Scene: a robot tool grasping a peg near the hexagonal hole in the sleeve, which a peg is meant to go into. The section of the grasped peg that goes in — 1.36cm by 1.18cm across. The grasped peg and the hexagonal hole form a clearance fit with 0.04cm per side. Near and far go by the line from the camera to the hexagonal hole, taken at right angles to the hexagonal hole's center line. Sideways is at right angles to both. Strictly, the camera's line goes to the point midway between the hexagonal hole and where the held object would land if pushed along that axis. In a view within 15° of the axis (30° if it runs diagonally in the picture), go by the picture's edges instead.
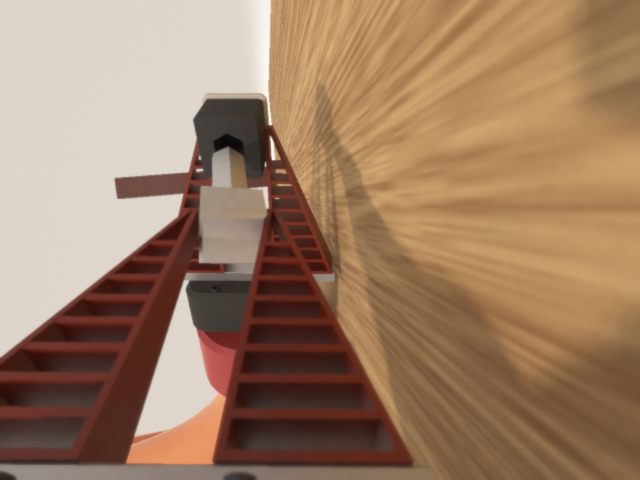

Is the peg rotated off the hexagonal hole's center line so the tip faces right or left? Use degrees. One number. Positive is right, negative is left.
-10.5
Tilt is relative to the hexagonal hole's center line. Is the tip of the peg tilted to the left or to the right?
The tip is tilted to the left.
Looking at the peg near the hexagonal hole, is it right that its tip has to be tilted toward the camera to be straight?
Yes
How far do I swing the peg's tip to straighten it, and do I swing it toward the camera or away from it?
6.5°, toward the camera
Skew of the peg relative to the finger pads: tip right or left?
left
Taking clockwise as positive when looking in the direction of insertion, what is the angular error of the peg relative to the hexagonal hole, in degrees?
10.9°
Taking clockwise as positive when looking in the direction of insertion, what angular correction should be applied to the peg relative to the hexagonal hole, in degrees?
-10.9°
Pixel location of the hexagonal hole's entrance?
(229, 149)
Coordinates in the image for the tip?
(227, 162)
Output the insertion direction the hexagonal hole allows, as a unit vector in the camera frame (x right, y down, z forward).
[0.00, -0.63, 0.78]
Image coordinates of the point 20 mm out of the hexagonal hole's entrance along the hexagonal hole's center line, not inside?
(219, 172)
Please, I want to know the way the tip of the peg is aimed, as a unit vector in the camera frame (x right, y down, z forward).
[-0.21, -0.60, 0.77]
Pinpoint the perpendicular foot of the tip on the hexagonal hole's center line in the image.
(223, 162)
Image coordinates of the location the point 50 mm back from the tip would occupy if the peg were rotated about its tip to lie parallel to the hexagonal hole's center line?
(196, 241)
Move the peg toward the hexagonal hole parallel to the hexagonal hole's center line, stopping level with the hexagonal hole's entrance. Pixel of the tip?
(232, 149)
